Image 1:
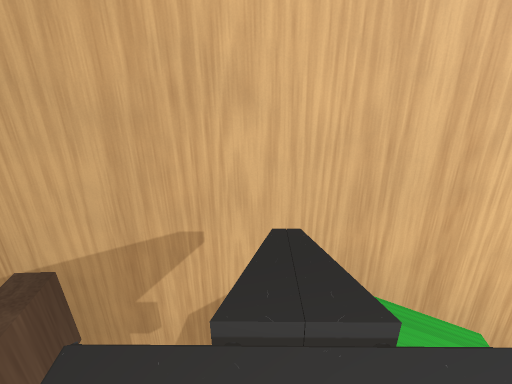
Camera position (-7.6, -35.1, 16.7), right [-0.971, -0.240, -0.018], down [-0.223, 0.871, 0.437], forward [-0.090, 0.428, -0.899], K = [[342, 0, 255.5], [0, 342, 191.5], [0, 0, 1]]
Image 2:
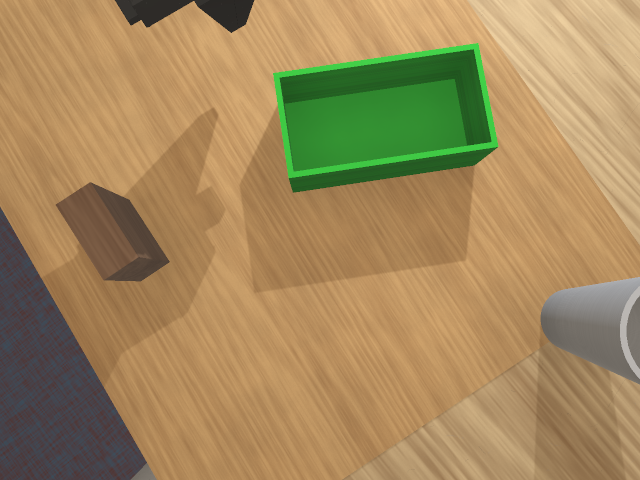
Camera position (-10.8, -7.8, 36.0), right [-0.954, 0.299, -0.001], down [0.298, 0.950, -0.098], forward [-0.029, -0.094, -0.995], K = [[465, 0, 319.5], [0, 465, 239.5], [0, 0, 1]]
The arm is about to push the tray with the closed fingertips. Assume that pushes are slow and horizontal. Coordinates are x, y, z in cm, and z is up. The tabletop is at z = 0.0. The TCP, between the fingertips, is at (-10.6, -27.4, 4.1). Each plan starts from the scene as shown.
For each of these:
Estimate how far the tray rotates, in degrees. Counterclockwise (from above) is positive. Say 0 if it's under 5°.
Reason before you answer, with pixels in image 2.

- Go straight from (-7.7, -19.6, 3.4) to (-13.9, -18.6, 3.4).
Center of mass: (379, 124)
Path: (230, 141) to (317, 128)
Looking along the push, its line passes 0.1 cm right of the center of mass.
That leaves almost no lever to turn it.
Answer: 0

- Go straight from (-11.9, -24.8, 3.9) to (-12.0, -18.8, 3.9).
Center of mass: (379, 124)
Path: (264, 54) to (290, 131)
Looking along the push, its line passes 6.6 cm right of the center of mass.
Pushing on the right turns it counterclockwise.
Answer: 22

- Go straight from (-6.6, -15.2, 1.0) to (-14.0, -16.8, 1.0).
Center of mass: (379, 124)
Path: (239, 209) to (325, 160)
Looking along the push, its line passes 0.1 cm right of the center of mass.
That leaves almost no lever to turn it.
Answer: 0

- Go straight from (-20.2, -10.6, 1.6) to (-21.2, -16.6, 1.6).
Center of mass: (379, 124)
Path: (429, 211) to (416, 132)
Looking along the push, its line passes 2.7 cm right of the center of mass.
Pushing on the right turns it counterclockwise.
Answer: 26

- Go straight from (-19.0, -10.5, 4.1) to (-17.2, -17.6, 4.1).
Center of mass: (379, 124)
Path: (422, 211) to (365, 125)
Looking along the push, its line passes 1.5 cm left of the center of mass.
Pushing on the left turns it clockwise.
Answer: -14

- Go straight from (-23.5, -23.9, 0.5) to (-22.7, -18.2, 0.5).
Center of mass: (379, 124)
Path: (412, 45) to (424, 113)
Looking along the push, its line passes 3.9 cm left of the center of mass.
Pushing on the left turns it clockwise.
Answer: -29
